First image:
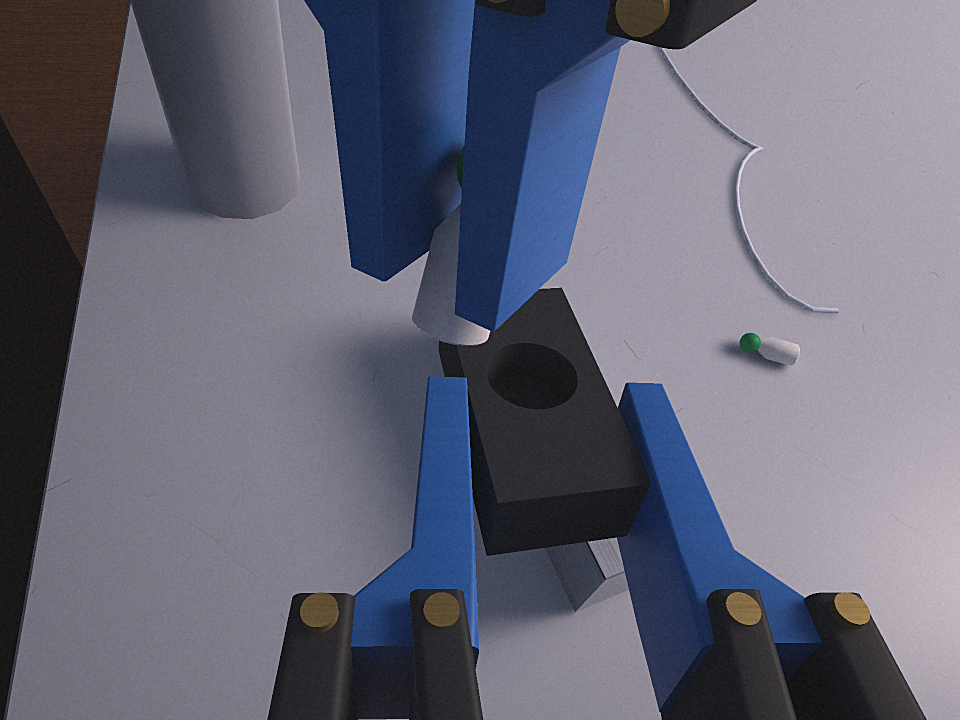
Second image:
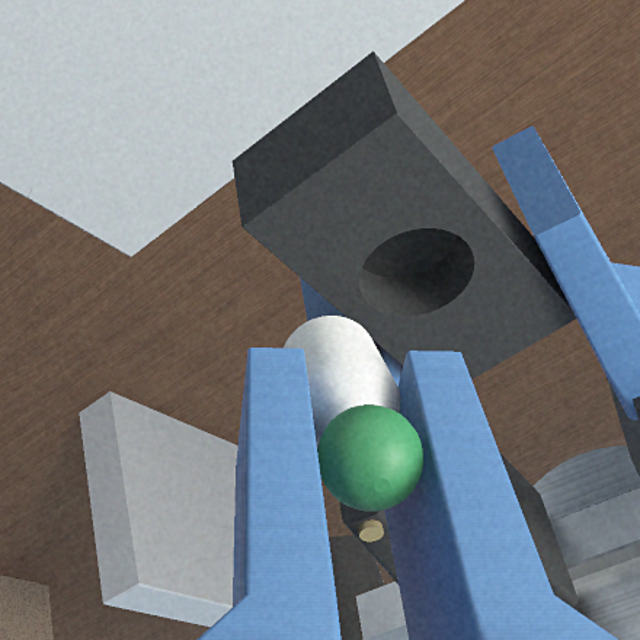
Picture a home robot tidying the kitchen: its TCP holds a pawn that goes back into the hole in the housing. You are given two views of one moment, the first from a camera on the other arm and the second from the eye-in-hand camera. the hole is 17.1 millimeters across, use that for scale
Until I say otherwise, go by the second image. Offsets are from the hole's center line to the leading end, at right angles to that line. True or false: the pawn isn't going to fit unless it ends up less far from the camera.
True
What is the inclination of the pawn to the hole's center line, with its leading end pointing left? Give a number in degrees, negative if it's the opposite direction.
+6.5
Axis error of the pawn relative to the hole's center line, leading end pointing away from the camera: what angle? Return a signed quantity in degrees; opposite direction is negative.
+20.8
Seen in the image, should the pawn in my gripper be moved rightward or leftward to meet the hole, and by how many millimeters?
Rightward, 15.6 mm
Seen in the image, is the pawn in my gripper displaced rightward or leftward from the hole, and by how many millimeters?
Leftward, 15.6 mm
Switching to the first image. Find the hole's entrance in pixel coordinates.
[532, 374]
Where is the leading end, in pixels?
[449, 328]
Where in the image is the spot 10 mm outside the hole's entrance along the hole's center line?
[540, 334]
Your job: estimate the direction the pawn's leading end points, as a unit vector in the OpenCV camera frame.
[-0.28, 0.87, 0.40]
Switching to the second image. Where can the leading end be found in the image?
[327, 358]
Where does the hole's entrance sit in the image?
[416, 274]
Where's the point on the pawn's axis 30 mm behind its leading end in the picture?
[373, 465]
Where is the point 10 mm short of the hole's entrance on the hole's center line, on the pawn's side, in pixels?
[432, 321]
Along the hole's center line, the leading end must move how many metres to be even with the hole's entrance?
0.0092 m
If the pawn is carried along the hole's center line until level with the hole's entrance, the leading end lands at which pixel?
[318, 315]
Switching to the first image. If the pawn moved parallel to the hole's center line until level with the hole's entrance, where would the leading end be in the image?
[446, 365]
